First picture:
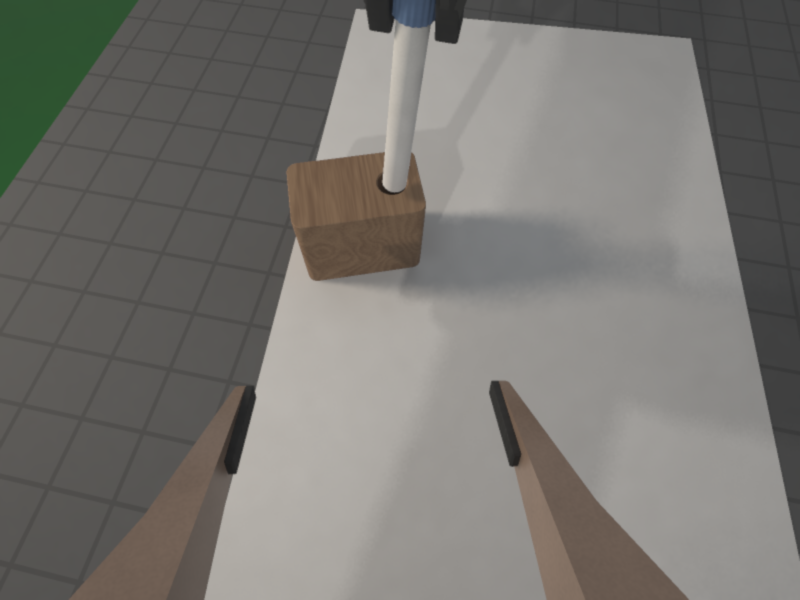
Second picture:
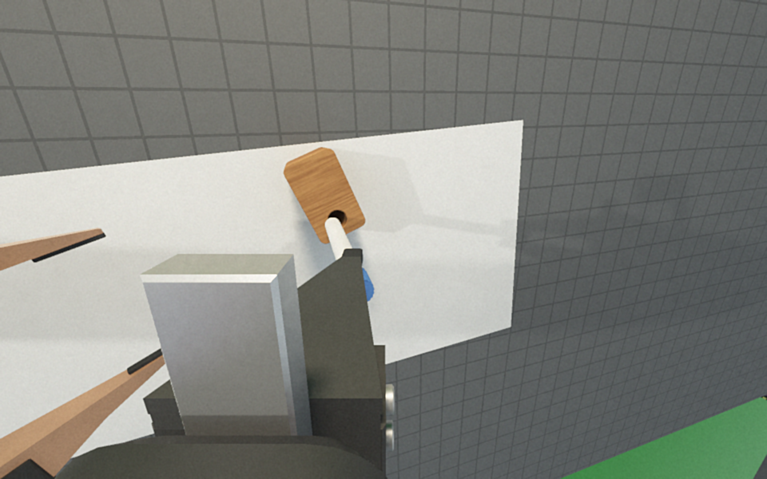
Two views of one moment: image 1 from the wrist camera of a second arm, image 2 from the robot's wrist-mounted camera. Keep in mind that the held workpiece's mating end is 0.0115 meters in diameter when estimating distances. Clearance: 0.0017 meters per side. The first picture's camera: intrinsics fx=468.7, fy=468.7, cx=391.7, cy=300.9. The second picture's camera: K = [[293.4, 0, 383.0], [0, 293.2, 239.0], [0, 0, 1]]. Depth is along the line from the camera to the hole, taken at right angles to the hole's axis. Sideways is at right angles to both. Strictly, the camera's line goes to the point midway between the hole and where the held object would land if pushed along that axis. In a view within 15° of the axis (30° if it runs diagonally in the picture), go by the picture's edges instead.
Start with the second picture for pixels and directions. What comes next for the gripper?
Swing the held workpiece's tail end 4 deg to the near side, pivoting on its tip. Move the held workpiece 5.3 mm right. Then slide it straight in.

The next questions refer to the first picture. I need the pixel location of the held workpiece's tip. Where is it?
[394, 183]

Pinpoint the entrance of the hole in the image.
[392, 182]

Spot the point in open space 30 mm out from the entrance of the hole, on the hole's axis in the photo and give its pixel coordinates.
[392, 136]

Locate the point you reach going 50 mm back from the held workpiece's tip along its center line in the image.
[404, 99]

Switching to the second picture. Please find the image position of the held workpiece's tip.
[332, 224]

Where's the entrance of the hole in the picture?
[337, 219]

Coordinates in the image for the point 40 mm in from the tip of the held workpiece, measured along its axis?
[340, 244]

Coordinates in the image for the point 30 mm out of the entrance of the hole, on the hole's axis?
[343, 230]

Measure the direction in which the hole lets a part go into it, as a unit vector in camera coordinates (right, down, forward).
[-0.28, -0.30, 0.91]

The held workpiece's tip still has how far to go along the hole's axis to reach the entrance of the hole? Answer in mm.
5.2 mm

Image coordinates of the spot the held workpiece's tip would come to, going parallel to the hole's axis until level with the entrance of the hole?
[331, 222]

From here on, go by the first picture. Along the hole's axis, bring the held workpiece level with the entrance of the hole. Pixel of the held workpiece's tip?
[394, 190]

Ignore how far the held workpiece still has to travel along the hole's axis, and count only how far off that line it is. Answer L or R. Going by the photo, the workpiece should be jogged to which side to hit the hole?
L
